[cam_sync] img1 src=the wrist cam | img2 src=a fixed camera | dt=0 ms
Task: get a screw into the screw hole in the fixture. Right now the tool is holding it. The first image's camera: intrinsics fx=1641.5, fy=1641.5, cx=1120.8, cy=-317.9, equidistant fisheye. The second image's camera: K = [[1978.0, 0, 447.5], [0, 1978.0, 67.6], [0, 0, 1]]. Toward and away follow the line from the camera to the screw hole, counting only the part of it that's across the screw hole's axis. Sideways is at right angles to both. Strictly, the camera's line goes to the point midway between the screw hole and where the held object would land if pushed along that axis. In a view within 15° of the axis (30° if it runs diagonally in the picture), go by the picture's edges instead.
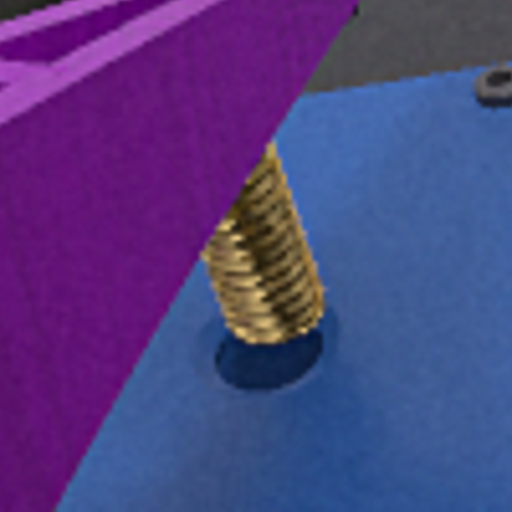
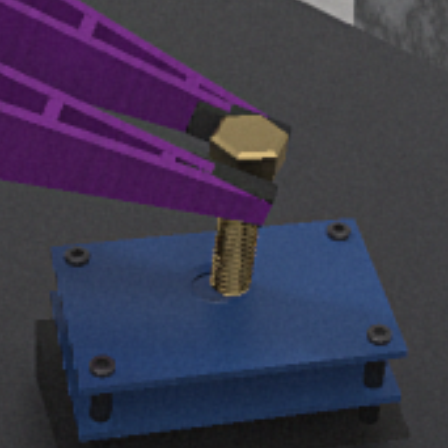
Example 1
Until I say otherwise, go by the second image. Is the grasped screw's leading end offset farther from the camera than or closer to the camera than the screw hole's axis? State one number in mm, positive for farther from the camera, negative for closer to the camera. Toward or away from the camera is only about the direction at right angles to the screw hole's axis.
-0.3
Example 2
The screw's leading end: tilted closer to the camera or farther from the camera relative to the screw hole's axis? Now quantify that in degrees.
0 degrees
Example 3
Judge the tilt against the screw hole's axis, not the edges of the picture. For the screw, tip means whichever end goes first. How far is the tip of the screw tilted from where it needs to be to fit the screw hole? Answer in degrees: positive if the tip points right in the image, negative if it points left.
-2°
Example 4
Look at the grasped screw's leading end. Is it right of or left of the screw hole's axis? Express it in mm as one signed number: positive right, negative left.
3.7
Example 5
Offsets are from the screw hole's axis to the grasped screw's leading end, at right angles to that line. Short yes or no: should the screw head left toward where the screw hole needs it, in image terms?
Yes
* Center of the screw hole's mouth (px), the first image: (265, 342)
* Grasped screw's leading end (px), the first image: (278, 313)
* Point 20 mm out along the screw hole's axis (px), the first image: (197, 171)
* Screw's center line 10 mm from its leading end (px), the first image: (247, 228)
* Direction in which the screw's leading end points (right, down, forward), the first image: [0.01, 0.94, 0.34]
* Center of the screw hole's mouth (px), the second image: (214, 282)
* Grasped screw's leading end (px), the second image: (230, 283)
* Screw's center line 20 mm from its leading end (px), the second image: (238, 217)
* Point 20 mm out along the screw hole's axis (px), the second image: (219, 216)
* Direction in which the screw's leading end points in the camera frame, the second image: [-0.16, 0.82, 0.55]
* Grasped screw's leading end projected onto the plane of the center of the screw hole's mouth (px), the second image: (230, 284)
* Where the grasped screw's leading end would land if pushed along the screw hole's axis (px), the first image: (279, 315)
